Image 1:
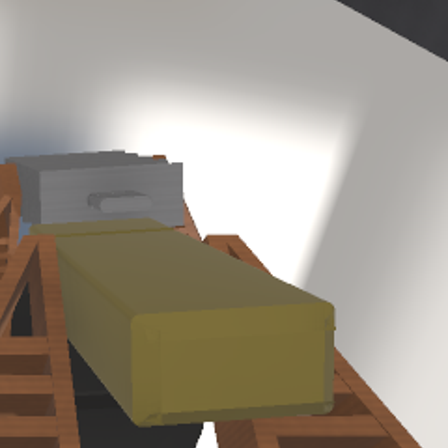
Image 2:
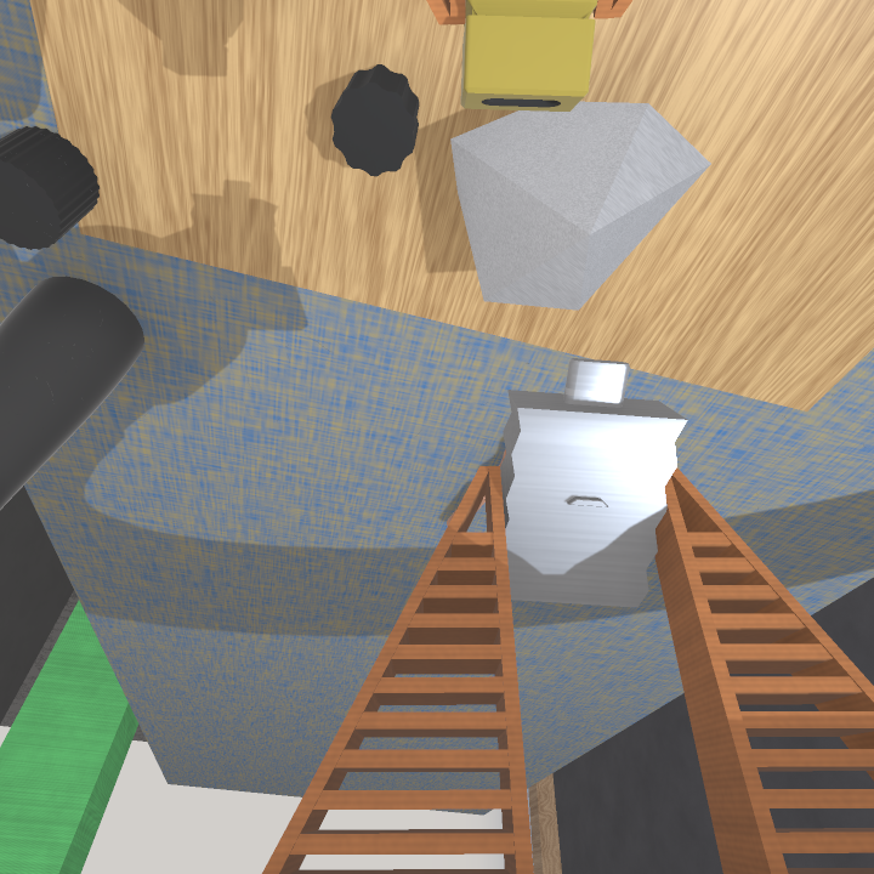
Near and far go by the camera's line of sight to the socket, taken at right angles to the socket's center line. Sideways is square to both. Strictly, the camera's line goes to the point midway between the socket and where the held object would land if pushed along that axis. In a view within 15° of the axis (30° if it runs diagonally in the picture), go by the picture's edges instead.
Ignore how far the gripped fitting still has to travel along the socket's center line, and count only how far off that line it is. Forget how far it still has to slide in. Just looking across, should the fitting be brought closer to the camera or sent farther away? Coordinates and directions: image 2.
closer
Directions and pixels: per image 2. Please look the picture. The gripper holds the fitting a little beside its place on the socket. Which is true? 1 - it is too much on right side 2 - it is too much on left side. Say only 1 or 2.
1
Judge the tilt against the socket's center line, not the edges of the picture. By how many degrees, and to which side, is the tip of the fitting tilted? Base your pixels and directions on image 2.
3° to the right
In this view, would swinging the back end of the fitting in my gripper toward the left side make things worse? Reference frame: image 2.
Yes
